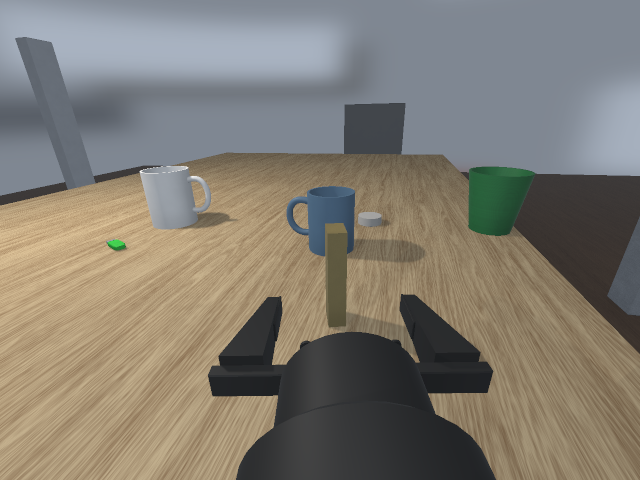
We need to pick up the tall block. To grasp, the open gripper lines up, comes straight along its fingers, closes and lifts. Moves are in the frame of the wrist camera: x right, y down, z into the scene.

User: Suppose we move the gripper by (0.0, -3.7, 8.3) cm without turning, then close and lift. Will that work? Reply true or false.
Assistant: true

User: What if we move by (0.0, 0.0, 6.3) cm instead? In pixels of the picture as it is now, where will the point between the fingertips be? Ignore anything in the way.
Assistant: (335, 286)

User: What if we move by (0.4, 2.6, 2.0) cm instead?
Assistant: (345, 336)

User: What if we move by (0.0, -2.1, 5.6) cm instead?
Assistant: (335, 260)

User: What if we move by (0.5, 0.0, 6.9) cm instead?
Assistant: (340, 285)

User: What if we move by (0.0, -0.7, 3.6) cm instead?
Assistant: (337, 282)

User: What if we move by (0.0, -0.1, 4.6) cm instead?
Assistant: (336, 287)

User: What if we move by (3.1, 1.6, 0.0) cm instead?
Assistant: (393, 330)

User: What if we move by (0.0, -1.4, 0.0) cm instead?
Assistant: (340, 279)
